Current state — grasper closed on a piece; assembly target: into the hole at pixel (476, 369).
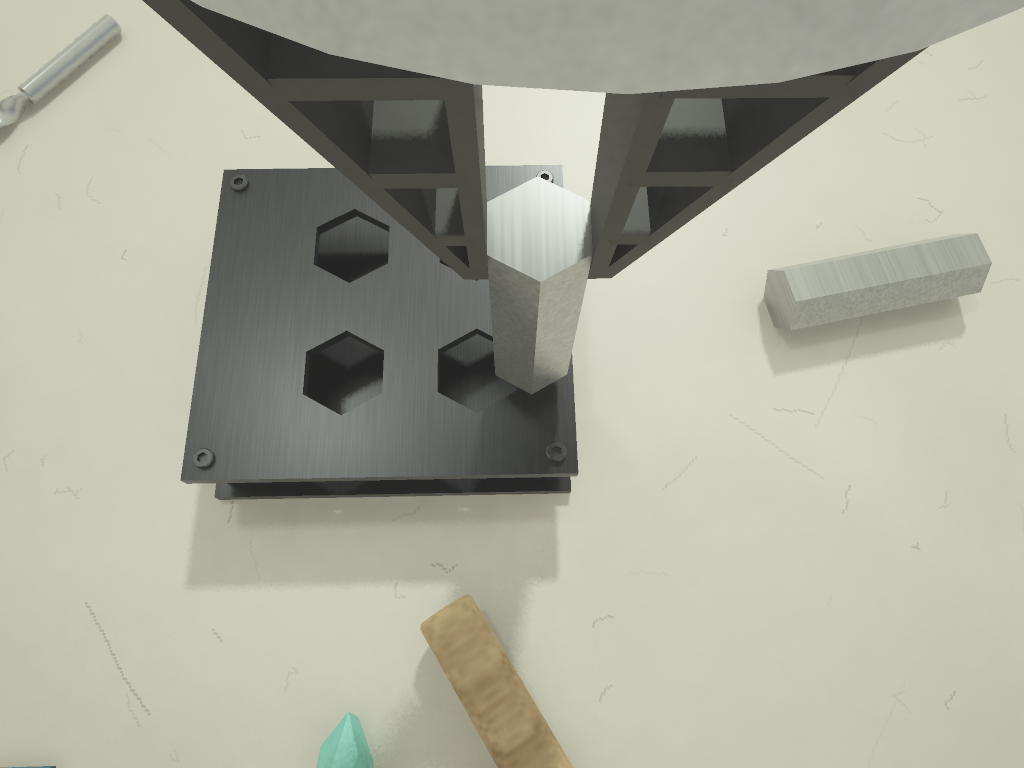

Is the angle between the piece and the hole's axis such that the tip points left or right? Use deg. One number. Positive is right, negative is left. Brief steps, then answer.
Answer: Tip at (530, 355)
50 mm back along its center line: (537, 260)
If it were straight, that would be at (538, 255)
The difference has a component of 1.6 px left
At about 5.29 px/mm, that's 1.6 / 5.29 = 0.3 mm
Its top leans asin(0.3 / 50) = 0° that way
Answer: 0
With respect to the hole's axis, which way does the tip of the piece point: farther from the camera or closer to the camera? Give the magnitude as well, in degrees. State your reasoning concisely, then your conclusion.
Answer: If it were straight, the piece would be seen about 22° from end-on
It's seen about 21° from end-on
Its top leans 22 - 21 = 1° closer to the camera, so its tip points farther from the camera
Answer: farther, 1°
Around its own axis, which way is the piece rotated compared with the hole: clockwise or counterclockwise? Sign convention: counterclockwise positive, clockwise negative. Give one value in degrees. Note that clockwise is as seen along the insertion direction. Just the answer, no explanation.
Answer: 0
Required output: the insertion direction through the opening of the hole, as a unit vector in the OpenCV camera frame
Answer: [0.00, 0.34, 0.94]
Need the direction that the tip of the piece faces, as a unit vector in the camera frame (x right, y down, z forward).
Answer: [0.00, 0.32, 0.95]
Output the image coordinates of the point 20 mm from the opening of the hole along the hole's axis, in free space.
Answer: (473, 340)
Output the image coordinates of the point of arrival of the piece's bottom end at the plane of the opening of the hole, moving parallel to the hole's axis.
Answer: (529, 369)
